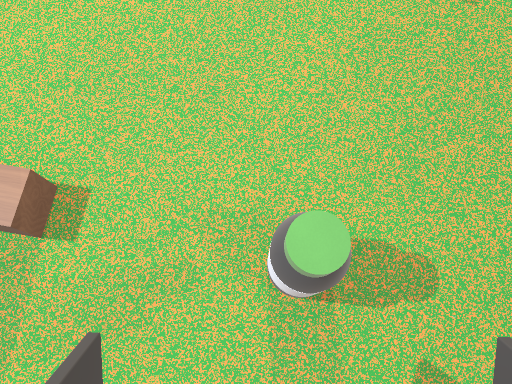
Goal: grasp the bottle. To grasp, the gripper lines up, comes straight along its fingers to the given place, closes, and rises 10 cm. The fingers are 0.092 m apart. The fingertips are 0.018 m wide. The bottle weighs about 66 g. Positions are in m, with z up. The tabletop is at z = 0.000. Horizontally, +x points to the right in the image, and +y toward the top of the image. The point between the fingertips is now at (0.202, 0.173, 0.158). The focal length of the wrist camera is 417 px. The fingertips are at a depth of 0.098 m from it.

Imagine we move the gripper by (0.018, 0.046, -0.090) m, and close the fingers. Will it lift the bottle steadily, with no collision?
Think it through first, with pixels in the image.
Open fingertips: (216, 241) and (410, 243)
Their height above the table: 0.068 m
Way in: clear.
The fingers overlap it by 0.023 m from their tips.
Width at the pads: 0.032 m
Once gripped, the pads press on it about 30° from head-on.
Weight: about 66 g
Center of mass: (305, 256)
The pads can hold that.
Answer: Yes.

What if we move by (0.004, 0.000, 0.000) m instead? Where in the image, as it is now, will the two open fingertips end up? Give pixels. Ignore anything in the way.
(119, 368) and (509, 372)

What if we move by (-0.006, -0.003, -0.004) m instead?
(83, 379) and (462, 383)
